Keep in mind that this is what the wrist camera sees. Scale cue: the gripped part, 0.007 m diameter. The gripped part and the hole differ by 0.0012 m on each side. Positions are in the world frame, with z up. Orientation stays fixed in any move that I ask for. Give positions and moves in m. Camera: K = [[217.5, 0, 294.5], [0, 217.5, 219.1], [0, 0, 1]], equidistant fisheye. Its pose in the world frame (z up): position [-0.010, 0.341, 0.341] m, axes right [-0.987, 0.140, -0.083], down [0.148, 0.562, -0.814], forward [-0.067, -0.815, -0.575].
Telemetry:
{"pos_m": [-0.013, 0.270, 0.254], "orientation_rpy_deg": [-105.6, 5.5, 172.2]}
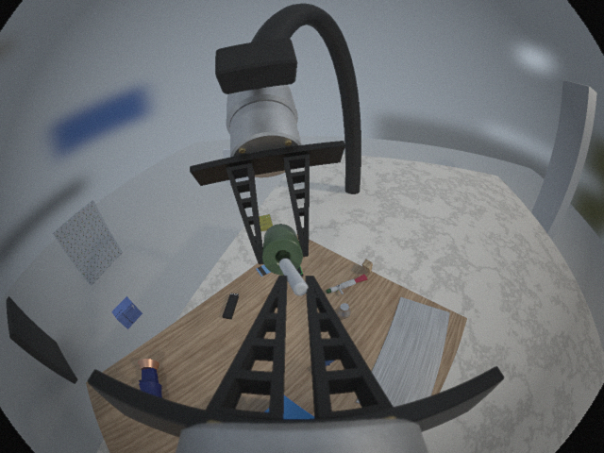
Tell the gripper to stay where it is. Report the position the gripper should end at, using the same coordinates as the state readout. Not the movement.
[-0.013, 0.270, 0.254]

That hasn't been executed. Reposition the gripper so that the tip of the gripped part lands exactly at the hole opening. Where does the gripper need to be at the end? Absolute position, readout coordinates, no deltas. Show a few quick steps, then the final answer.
Now at [-0.013, 0.270, 0.254]
Move by [0.001, -0.004, 0.001]
x: -0.013 + 0.001 = -0.012
y: 0.270 - 0.004 = 0.266
z: 0.254 + 0.001 = 0.255
Final answer: [-0.012, 0.266, 0.255]
